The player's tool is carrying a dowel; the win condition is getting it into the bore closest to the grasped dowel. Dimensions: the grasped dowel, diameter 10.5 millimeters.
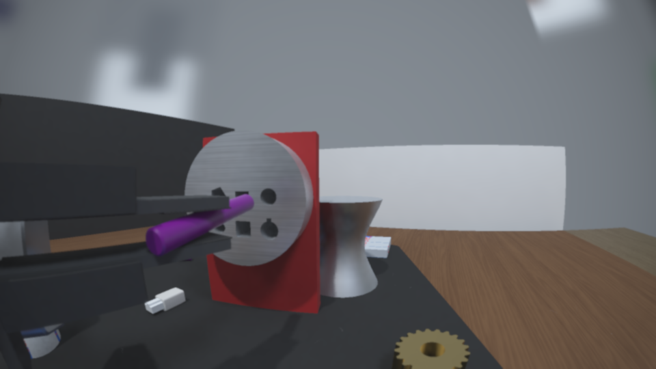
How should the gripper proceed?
Swing the dowel's back end 5° up in the image and 3° towards the camera, pivoting on its tip. Move the dowel 3.5 mm towards the camera. Then push it straight in.
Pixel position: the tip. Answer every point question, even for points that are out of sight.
(247, 202)
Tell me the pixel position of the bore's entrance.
(268, 196)
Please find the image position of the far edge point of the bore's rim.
(260, 198)
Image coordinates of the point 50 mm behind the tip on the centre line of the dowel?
(200, 222)
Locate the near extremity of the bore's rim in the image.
(276, 195)
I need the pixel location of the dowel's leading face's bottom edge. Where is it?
(248, 209)
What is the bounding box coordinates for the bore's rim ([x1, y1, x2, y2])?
[260, 188, 276, 205]
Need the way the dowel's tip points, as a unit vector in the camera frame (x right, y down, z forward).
[0.12, -0.11, 0.99]
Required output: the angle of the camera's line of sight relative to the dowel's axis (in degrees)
28°
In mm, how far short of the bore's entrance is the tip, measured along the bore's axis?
31.4 mm
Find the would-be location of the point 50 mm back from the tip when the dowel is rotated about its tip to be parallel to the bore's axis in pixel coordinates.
(202, 212)
